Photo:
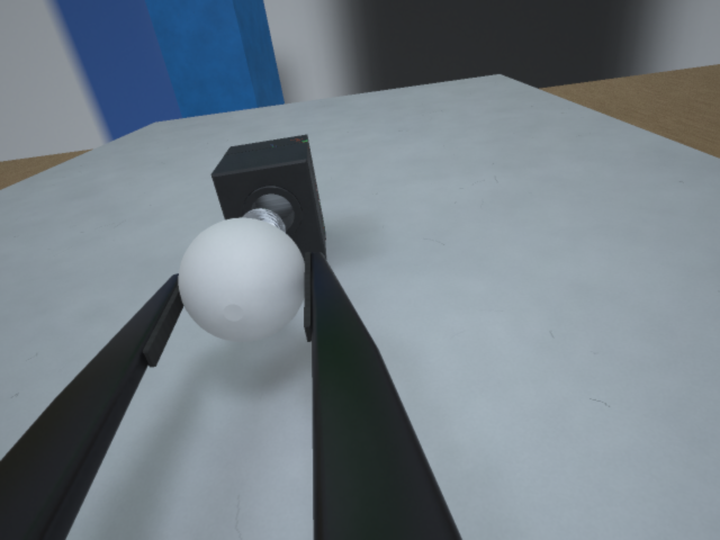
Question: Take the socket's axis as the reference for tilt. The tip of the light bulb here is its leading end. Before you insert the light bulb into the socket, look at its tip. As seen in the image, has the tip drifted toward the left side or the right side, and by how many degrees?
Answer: The right side, 2.3 degrees
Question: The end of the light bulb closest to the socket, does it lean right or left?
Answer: It leans right.
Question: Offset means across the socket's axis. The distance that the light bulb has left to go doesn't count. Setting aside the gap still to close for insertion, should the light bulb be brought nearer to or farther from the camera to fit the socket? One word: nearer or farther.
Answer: farther
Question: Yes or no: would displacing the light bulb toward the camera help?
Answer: No
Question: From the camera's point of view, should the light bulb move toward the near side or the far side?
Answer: Toward the far side.
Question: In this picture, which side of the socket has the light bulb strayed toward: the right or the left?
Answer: It has strayed toward the left.
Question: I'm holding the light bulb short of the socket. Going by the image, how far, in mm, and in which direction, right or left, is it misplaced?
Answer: 2.5 mm, left
